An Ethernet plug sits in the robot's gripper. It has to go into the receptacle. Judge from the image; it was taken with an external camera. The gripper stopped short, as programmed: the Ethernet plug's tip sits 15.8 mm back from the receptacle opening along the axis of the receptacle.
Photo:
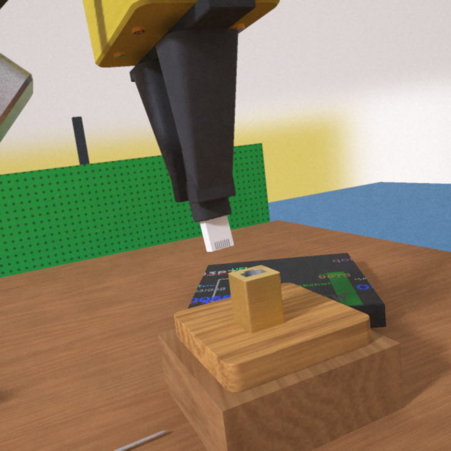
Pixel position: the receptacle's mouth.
(253, 272)
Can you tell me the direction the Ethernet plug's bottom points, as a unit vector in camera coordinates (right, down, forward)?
[0.23, 0.97, 0.06]
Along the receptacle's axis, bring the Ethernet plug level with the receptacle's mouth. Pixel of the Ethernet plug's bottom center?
(224, 280)
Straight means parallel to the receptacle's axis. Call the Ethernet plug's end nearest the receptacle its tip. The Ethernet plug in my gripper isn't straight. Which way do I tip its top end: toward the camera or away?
Toward the camera.
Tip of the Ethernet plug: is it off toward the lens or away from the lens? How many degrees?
Toward the lens, 7°
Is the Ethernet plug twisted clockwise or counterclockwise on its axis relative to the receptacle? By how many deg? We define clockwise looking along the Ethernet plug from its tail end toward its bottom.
counterclockwise, 1°
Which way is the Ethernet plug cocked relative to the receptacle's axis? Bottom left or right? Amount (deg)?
right, 7°
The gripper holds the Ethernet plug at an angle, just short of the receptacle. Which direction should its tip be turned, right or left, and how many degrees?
Left, 7 degrees
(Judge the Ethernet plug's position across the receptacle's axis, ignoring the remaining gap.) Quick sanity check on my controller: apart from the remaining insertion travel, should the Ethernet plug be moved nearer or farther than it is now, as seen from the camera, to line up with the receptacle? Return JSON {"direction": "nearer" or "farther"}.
{"direction": "farther"}
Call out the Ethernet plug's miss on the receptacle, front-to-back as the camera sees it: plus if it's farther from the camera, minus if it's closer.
-7.1 mm
